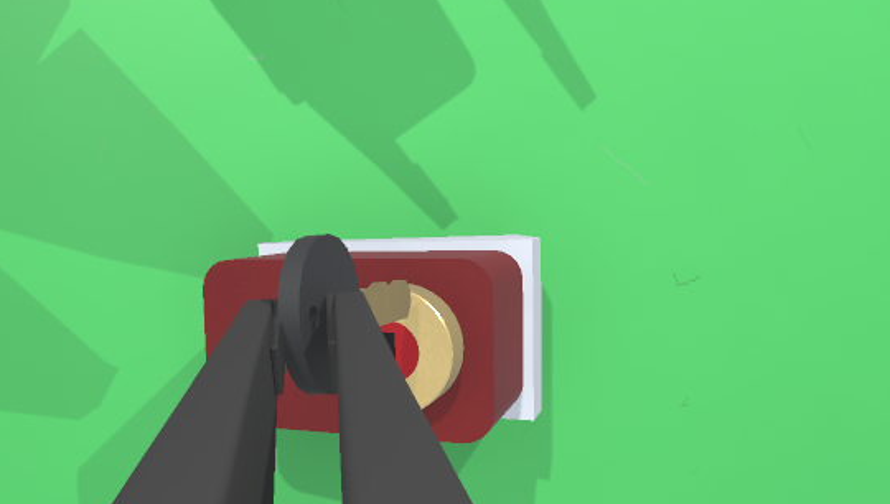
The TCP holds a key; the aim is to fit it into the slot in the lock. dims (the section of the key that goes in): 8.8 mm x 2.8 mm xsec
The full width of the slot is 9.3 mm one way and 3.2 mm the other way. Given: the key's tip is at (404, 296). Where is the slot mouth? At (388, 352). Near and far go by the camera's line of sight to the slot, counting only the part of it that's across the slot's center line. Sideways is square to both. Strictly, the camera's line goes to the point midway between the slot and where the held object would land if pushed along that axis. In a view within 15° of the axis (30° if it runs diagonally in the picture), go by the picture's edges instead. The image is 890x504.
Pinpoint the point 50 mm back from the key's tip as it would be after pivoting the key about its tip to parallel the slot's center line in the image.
(309, 327)
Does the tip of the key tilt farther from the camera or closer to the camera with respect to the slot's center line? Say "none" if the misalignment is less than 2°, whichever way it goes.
none
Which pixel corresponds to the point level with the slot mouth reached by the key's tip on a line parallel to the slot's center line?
(415, 293)
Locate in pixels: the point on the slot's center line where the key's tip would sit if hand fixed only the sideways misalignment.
(377, 357)
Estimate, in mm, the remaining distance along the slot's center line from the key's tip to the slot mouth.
7.4 mm
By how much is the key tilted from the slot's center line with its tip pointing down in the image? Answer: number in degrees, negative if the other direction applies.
1.7
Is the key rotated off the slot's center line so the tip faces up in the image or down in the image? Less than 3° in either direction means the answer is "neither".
neither
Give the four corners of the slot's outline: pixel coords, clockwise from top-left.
(381, 332), (394, 332), (395, 371), (382, 371)
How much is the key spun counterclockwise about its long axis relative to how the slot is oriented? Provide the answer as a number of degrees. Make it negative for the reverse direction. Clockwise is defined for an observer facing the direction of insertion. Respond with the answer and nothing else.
3.1
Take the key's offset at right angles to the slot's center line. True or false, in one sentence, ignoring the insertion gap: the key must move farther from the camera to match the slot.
True, it must move farther from the camera.
